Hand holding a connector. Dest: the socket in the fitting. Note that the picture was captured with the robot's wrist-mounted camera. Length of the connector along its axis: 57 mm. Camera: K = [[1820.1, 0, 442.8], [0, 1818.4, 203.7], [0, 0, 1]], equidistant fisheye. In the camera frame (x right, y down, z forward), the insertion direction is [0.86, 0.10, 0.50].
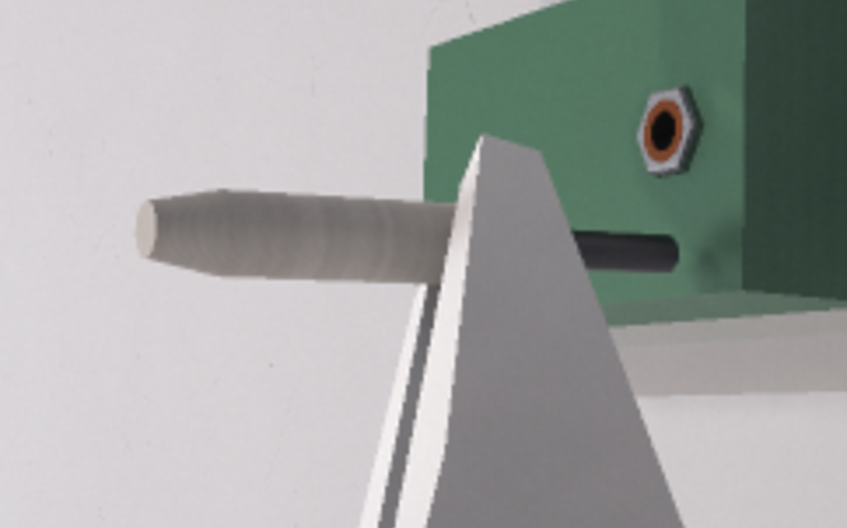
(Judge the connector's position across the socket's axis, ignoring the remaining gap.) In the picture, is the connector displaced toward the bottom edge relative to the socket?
Yes

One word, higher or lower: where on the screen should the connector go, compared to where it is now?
higher

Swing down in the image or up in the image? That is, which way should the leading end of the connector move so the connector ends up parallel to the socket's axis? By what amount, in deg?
Down, 3 degrees

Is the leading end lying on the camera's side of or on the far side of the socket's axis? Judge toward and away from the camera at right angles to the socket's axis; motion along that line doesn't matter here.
Camera's side

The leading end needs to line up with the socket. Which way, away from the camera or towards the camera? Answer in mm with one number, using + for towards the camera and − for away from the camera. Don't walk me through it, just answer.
-6.6

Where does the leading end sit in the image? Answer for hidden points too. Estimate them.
[671, 254]

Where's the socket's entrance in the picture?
[663, 130]

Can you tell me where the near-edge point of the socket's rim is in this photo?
[675, 131]

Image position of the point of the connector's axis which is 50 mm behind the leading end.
[221, 233]

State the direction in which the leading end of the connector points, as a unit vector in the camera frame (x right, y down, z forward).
[0.87, 0.05, 0.50]

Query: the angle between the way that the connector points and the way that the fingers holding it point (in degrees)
65 degrees

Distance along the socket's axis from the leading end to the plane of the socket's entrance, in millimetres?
1.8 mm

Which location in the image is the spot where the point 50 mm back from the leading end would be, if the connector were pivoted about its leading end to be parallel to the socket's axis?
[224, 205]

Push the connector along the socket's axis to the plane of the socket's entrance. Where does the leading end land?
[685, 255]
